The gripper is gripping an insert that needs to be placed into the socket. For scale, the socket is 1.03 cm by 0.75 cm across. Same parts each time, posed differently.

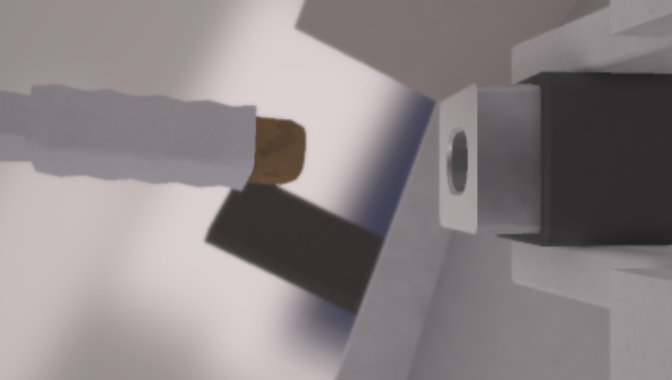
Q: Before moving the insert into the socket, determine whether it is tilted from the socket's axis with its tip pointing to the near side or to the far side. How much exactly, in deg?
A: Far side, 9.3°
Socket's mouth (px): [456, 161]
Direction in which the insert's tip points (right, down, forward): [0.96, 0.08, 0.27]

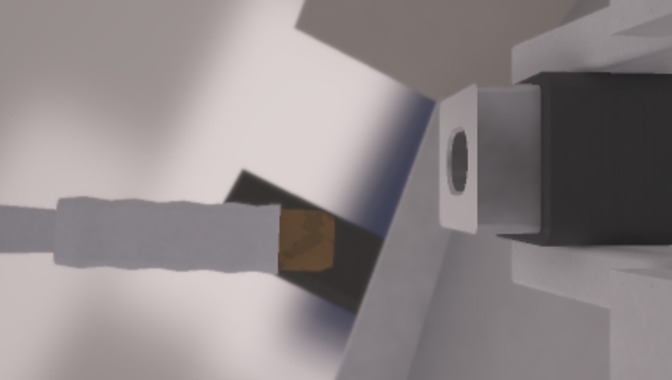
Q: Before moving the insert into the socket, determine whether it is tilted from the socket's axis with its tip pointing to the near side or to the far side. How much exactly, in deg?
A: Near side, 0.4°
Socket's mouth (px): [456, 161]
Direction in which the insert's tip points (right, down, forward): [0.99, 0.05, 0.10]

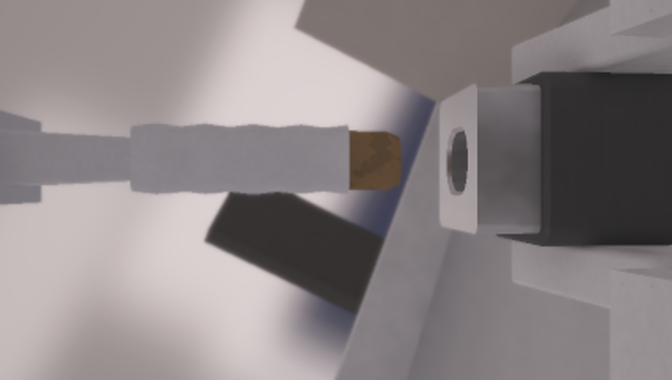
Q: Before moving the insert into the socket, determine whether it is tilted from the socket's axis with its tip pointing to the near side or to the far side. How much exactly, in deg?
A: 0.0°
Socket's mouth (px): [456, 161]
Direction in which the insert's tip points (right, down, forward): [0.99, 0.00, 0.11]

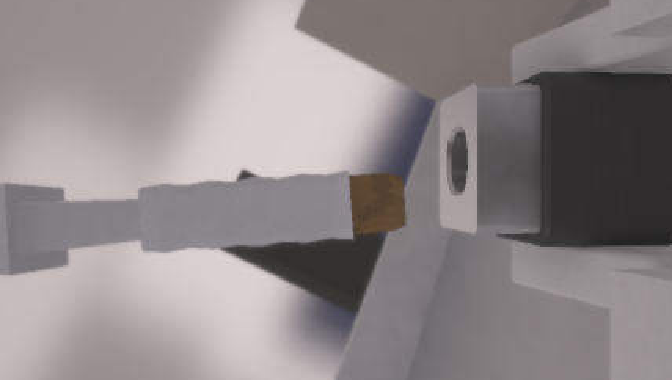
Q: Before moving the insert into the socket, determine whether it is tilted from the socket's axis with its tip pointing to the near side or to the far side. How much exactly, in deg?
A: Near side, 5.3°
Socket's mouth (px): [456, 161]
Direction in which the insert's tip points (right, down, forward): [1.00, -0.07, 0.02]

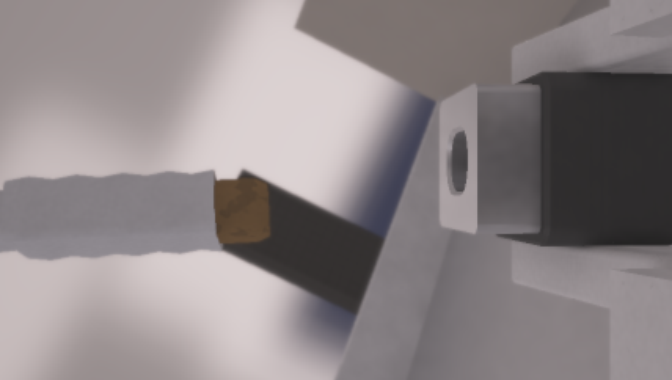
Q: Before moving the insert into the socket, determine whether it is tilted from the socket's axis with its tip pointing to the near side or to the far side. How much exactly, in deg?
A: Far side, 0.1°
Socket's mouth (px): [456, 161]
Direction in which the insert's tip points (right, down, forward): [0.99, -0.04, 0.11]

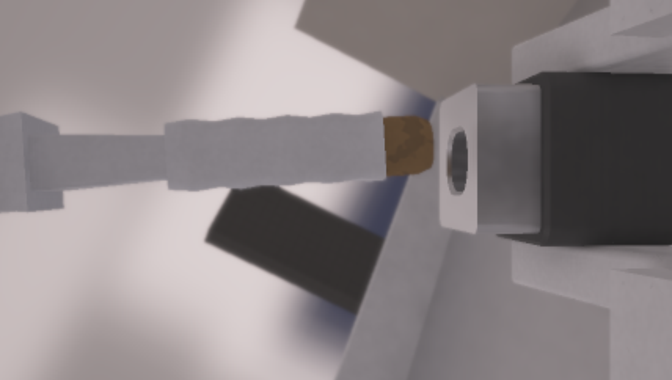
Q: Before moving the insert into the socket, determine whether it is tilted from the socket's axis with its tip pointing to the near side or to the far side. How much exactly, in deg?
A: Far side, 4.0°
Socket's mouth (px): [456, 161]
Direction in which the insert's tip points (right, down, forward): [0.98, -0.06, 0.18]

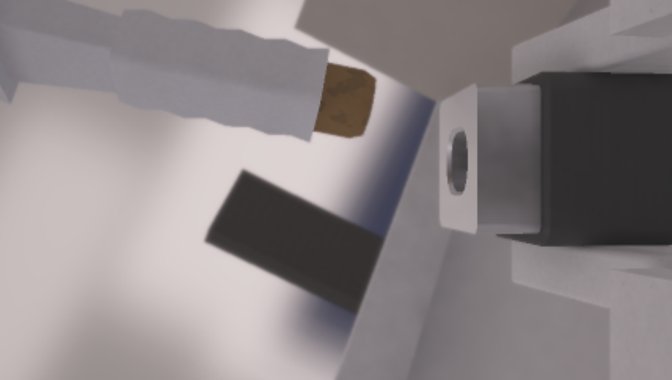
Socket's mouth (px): [456, 161]
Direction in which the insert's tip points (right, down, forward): [0.98, 0.19, 0.11]

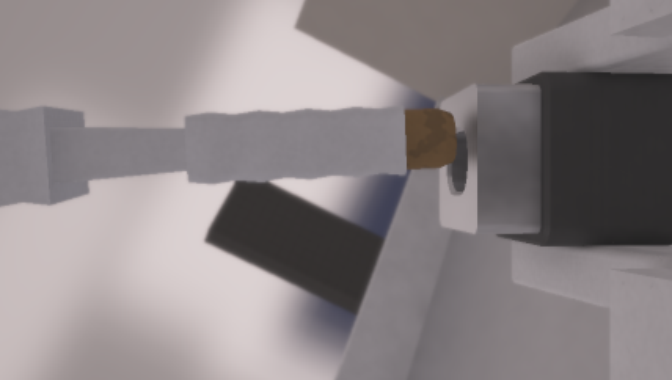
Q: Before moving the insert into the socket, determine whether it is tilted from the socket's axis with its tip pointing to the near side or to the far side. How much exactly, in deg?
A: Far side, 0.9°
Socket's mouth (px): [456, 161]
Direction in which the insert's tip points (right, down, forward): [0.99, -0.05, 0.12]
